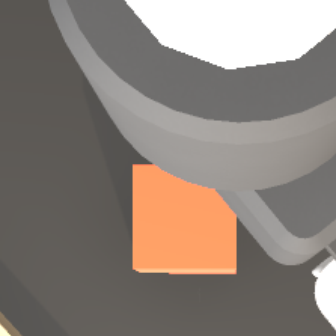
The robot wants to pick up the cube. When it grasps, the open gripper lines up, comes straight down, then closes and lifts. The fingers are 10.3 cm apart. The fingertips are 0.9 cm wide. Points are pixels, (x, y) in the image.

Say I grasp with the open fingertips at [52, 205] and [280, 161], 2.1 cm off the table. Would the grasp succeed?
Yes
